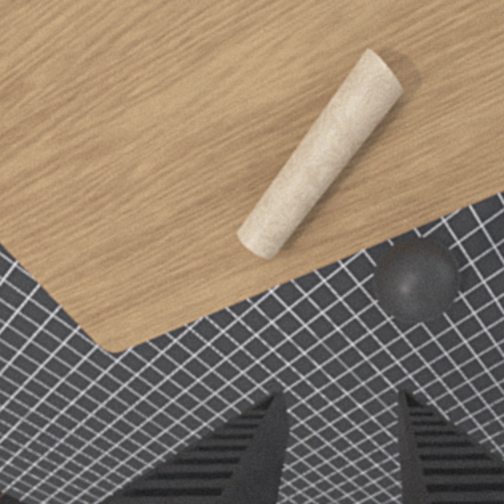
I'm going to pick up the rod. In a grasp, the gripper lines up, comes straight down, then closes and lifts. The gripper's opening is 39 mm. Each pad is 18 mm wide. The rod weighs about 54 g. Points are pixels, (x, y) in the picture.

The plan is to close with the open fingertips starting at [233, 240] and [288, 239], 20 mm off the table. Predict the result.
A finger hits the rod on the way in.
